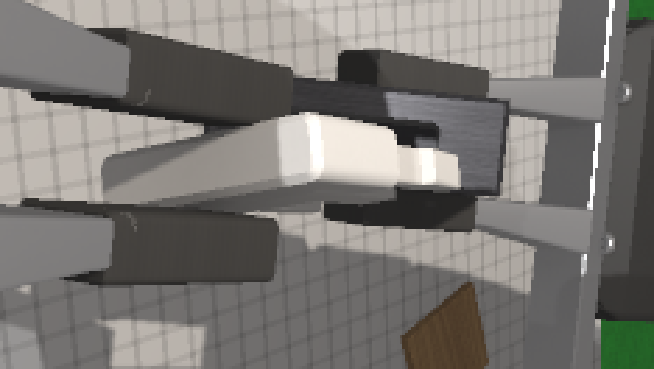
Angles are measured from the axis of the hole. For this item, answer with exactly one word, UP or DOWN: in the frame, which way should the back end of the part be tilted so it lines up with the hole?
DOWN
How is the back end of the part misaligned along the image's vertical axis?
Tilted up
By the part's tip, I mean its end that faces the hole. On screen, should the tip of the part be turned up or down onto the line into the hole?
up
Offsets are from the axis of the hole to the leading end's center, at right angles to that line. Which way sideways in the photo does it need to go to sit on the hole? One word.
left
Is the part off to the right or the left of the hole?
It's off to the right.
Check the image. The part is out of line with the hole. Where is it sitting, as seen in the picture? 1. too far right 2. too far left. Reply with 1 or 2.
1
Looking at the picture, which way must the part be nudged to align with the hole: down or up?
Up
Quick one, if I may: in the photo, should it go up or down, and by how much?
Up, 9.2 mm
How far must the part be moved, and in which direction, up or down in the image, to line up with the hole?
9.2 mm up
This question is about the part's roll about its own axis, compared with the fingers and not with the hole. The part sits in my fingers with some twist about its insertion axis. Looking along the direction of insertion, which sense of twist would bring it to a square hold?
Clockwise
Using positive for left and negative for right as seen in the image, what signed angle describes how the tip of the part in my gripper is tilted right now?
-32°
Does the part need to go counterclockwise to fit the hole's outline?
No
